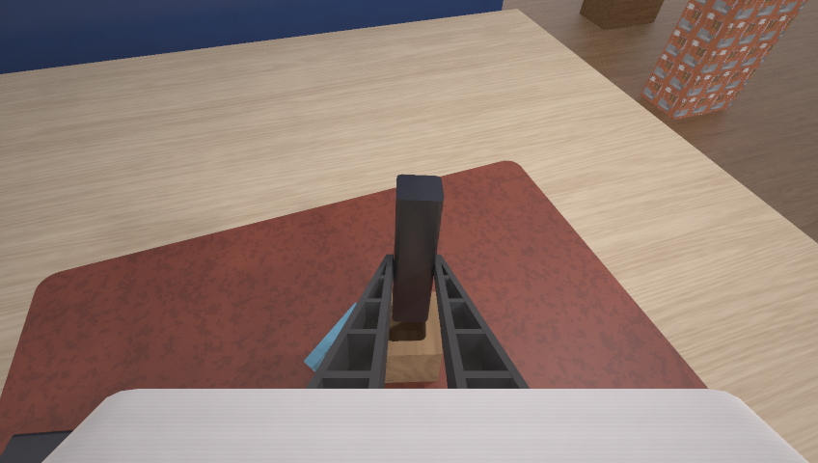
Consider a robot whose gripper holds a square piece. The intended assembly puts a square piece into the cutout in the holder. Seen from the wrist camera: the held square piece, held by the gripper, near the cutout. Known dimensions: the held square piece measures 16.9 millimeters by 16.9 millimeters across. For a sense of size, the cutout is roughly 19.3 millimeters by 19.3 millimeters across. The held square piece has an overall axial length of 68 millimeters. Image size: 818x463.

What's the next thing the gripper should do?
Swing the square piece's top 3° left and 11° towards the camera, pivoting on its tip. Move the square piece 2.0 mm left and 2.4 mm towards the camera. Then slide it straight in.
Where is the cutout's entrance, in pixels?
(405, 322)
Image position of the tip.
(409, 307)
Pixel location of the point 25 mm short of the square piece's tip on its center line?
(412, 270)
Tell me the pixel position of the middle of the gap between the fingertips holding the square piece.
(413, 263)
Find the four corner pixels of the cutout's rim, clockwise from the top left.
(386, 305), (424, 304), (426, 340), (386, 341)
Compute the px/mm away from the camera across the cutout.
1.9
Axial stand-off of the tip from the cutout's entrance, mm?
10.7 mm
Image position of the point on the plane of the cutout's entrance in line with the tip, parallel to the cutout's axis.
(409, 317)
